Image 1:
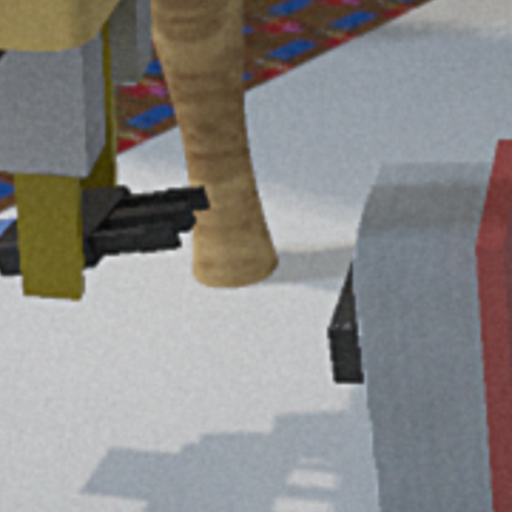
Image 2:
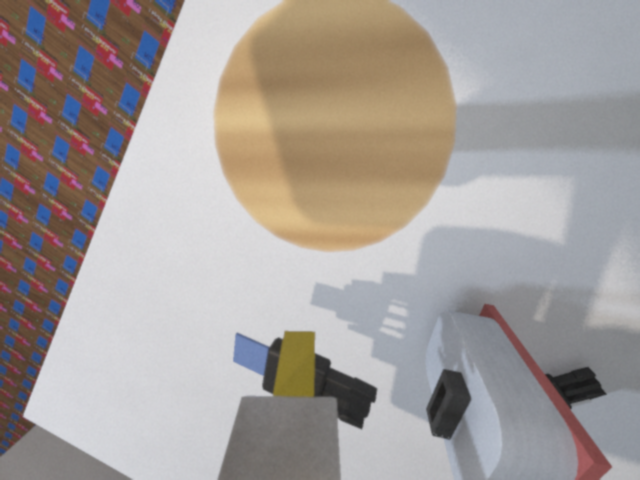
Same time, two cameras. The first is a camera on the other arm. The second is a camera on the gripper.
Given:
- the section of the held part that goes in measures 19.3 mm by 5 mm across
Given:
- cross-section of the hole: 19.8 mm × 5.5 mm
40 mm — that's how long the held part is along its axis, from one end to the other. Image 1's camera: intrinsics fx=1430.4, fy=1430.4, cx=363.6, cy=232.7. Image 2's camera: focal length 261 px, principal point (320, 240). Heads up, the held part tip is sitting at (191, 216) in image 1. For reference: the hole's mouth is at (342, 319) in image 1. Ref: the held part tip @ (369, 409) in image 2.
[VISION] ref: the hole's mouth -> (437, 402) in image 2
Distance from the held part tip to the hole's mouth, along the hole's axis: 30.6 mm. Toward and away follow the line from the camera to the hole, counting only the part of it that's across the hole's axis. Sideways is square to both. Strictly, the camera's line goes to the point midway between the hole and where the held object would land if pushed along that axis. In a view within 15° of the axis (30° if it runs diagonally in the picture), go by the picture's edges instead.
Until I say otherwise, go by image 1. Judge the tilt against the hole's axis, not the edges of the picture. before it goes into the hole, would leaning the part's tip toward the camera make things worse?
yes
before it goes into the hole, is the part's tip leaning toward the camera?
yes
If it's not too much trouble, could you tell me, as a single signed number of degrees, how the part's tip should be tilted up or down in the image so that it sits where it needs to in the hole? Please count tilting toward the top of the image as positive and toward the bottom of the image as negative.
-5°
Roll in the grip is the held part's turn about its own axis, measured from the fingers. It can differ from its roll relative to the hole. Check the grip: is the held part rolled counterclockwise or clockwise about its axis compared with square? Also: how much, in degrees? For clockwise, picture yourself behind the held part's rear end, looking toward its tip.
Counterclockwise, 1 degree
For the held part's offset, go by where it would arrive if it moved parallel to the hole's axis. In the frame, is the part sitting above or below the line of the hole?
Above
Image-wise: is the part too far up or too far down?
Too far up
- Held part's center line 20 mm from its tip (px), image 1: (103, 226)
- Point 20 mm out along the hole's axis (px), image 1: (242, 318)
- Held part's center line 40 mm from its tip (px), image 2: (269, 363)
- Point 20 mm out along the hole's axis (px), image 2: (389, 391)
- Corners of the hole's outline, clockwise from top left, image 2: (442, 380), (446, 392), (432, 423), (429, 410)
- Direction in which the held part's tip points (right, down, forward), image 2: [0.93, 0.31, -0.20]
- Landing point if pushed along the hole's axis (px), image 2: (458, 429)
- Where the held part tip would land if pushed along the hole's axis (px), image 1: (343, 216)
